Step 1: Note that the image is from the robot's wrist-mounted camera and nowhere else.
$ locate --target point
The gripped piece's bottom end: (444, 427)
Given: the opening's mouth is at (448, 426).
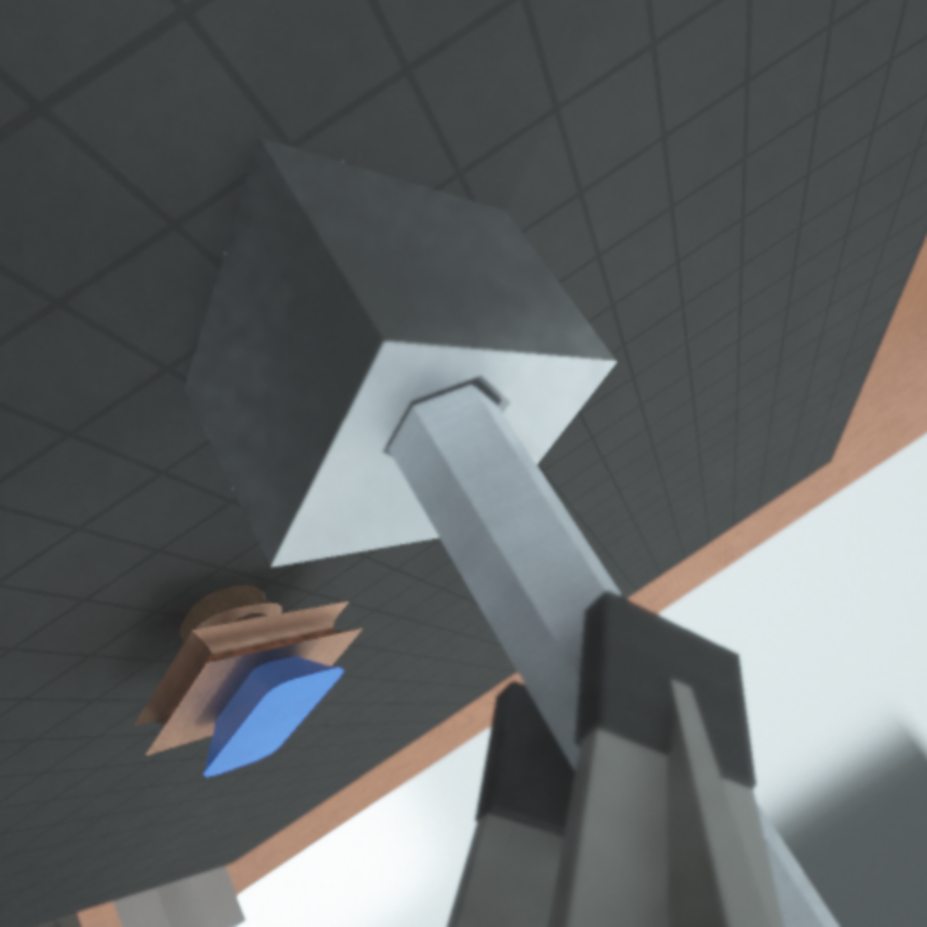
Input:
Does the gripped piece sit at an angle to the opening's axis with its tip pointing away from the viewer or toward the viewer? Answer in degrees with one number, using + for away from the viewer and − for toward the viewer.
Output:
0
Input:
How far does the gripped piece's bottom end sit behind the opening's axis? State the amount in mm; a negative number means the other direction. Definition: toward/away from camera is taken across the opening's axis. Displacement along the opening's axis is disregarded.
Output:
-0.5
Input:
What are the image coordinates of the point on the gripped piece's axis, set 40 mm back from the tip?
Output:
(566, 623)
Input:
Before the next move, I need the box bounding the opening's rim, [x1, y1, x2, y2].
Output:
[391, 383, 502, 465]
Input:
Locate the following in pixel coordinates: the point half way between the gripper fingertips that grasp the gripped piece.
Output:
(612, 675)
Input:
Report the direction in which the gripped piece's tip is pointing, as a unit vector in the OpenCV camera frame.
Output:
[-0.54, -0.80, 0.28]
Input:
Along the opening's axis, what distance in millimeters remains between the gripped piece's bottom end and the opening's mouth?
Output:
0.2 mm
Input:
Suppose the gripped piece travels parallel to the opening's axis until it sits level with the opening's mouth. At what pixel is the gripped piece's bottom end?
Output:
(444, 426)
